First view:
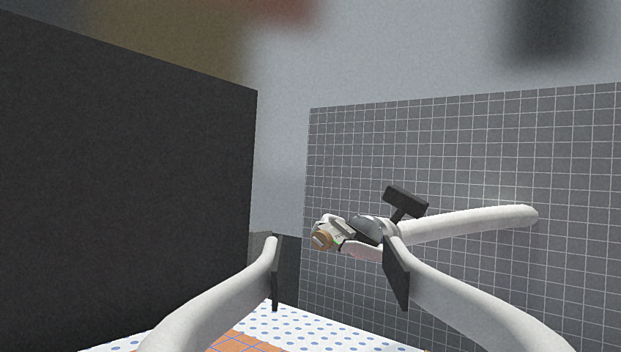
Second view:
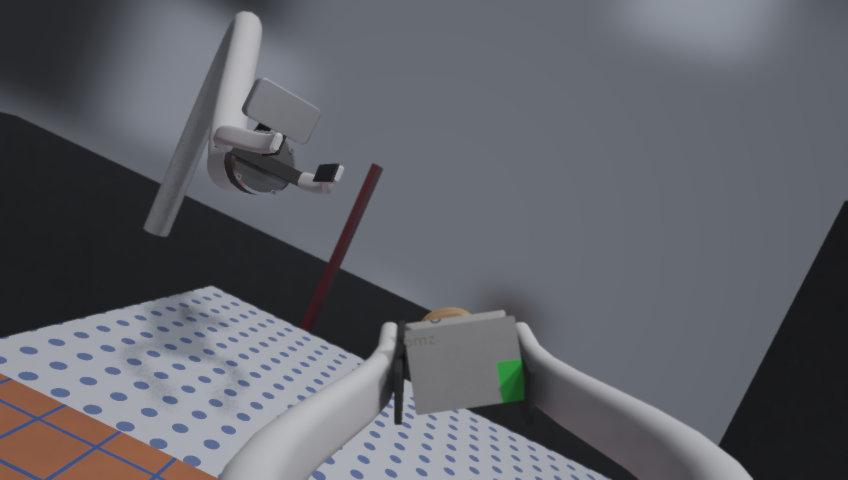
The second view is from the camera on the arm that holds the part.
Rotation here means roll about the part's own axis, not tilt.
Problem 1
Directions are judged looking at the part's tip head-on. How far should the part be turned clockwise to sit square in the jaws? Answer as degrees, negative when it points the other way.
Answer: -8
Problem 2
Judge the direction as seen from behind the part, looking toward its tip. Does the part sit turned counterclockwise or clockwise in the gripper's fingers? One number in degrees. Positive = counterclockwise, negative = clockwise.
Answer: 8
